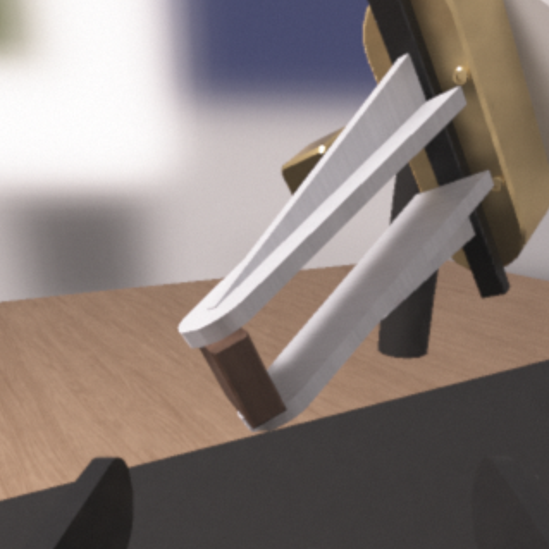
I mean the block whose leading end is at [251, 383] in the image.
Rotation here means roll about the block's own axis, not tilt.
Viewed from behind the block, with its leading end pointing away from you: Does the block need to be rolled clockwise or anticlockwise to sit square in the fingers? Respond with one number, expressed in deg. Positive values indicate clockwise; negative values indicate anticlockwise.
6

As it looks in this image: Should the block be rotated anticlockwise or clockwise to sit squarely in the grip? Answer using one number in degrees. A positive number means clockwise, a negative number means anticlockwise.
-6

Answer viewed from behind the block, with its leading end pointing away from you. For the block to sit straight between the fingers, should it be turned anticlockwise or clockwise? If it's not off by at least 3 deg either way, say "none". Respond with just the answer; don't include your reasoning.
Clockwise
